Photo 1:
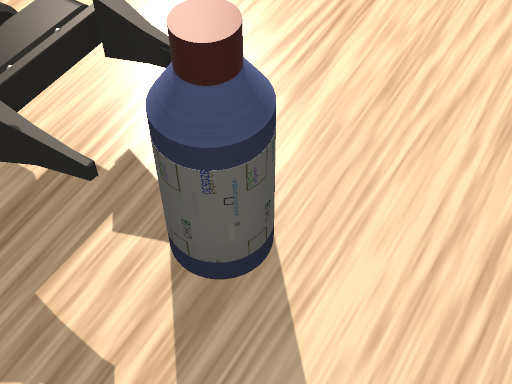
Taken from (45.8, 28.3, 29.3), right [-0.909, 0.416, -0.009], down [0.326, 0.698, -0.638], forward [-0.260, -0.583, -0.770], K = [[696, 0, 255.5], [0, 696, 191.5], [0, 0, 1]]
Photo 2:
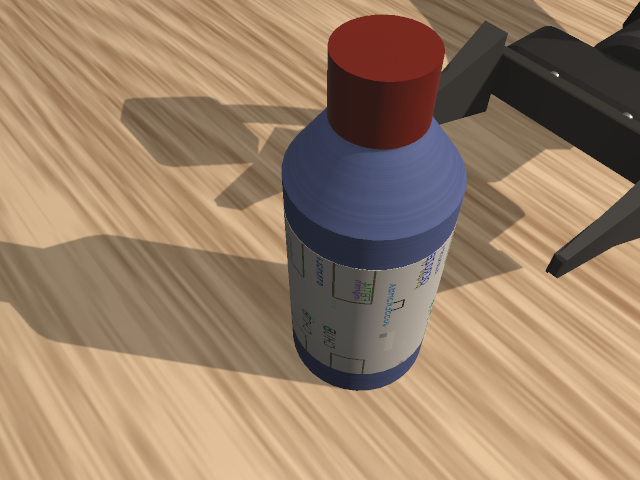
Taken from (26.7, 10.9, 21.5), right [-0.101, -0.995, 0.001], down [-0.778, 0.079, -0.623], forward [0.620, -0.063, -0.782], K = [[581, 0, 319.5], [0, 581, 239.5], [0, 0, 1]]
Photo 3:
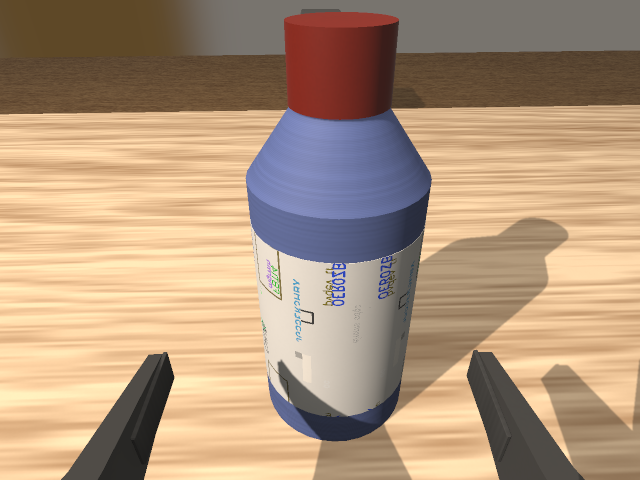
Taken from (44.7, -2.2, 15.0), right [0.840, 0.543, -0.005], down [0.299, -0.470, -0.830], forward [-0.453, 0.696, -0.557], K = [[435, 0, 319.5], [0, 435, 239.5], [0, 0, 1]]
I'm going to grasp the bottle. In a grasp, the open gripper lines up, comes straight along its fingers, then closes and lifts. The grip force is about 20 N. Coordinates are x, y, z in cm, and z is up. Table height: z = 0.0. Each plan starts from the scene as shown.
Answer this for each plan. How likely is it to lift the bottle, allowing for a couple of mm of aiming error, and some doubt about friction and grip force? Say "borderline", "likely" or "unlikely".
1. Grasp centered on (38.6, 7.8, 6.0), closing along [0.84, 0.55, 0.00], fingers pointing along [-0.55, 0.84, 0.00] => likely
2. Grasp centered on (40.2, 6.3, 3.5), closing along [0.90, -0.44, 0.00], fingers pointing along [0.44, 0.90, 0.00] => unlikely
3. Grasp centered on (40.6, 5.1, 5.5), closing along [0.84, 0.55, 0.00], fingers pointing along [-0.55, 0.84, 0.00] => unlikely
